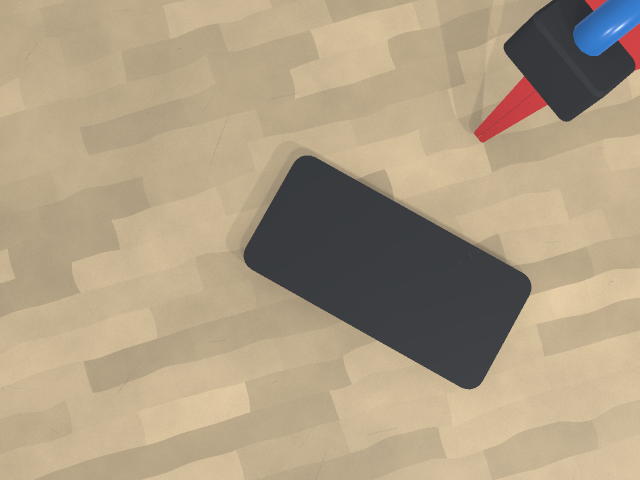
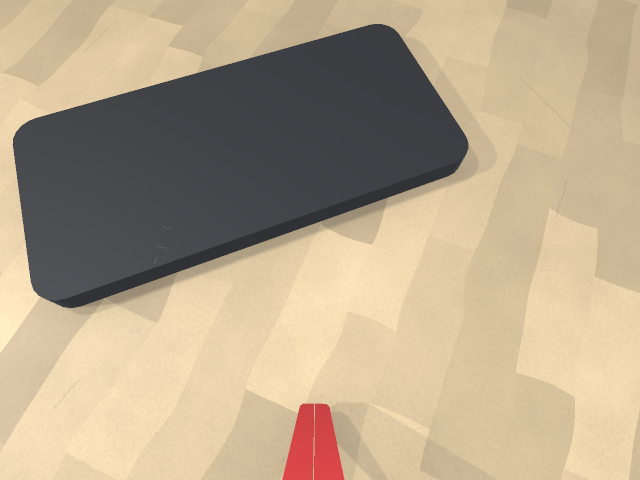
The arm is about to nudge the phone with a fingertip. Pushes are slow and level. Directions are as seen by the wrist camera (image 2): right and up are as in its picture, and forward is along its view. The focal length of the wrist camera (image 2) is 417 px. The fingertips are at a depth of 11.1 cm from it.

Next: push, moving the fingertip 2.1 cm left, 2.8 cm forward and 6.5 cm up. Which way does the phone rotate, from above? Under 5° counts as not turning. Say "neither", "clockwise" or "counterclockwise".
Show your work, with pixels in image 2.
The push goes from (314, 410) to (251, 181).
In image 2, it goes mostly up.
The center of mass is at (244, 147).
The push's line passes through the center of mass.
Pushing up, through the center of mass, slides it with almost no turn.
Answer: neither

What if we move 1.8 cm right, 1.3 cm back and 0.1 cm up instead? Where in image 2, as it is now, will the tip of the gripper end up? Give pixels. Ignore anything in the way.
(391, 428)
